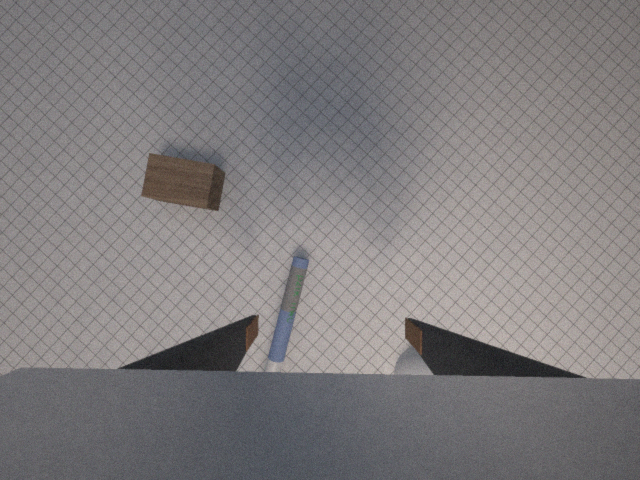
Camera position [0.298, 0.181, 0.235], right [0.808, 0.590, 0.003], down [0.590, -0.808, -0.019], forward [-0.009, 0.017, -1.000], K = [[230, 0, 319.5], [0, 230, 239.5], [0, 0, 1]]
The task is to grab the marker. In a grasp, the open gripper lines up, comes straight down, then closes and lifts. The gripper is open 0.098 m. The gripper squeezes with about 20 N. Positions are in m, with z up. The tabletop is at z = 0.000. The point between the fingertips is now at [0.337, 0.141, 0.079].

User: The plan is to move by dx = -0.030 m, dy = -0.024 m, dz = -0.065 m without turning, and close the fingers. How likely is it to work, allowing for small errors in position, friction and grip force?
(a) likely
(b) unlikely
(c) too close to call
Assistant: b
